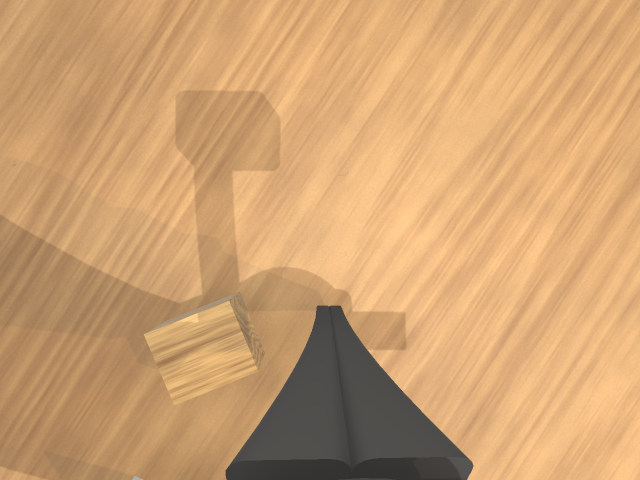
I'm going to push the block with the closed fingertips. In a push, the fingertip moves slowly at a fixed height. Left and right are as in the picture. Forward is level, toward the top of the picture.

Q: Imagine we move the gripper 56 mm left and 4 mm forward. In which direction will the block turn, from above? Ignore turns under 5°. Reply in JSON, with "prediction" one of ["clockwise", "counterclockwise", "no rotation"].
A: {"prediction": "counterclockwise"}

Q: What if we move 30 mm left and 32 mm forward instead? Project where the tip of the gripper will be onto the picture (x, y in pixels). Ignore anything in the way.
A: (264, 242)
